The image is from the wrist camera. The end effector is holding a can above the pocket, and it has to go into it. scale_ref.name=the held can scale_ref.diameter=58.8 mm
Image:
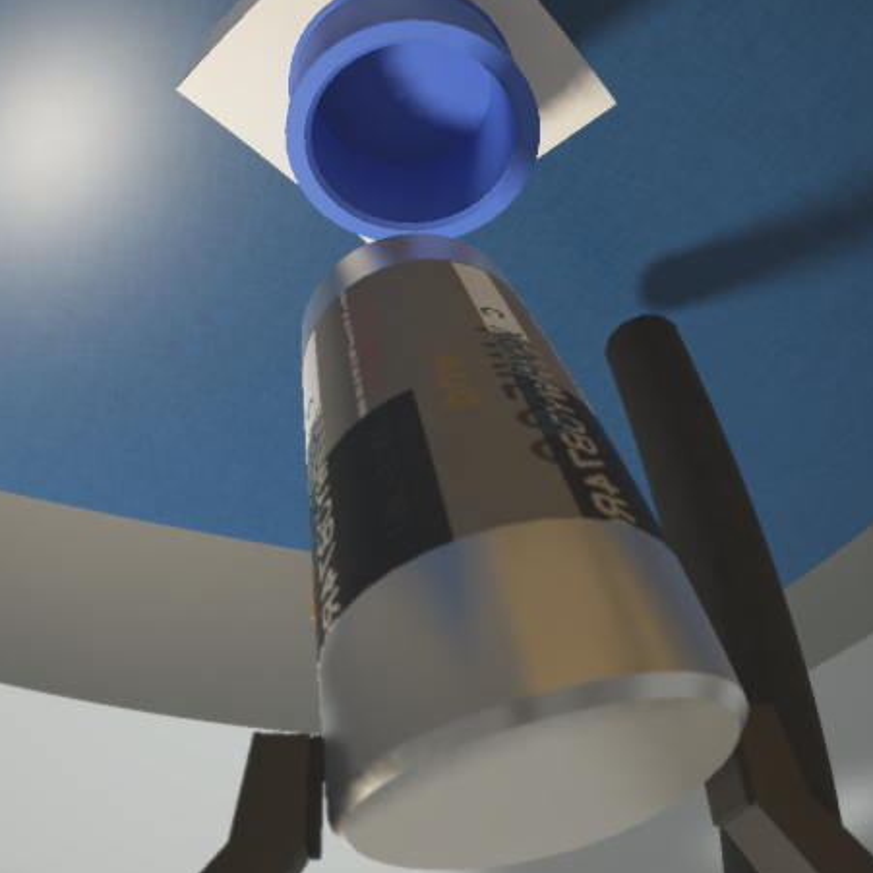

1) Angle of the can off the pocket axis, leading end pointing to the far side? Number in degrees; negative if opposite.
+12
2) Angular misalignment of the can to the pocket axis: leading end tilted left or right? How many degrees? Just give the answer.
7 degrees left
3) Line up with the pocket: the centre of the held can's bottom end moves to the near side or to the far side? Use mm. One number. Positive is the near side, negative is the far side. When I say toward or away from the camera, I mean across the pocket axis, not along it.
+23.8
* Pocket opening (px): [414, 141]
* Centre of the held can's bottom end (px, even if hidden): [411, 333]
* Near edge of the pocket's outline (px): [398, 45]
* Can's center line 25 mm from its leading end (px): [427, 383]
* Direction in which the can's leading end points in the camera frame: [-0.05, -0.61, 0.79]
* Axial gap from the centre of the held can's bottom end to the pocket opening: 66.6 mm
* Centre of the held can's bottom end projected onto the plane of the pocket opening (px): [396, 205]
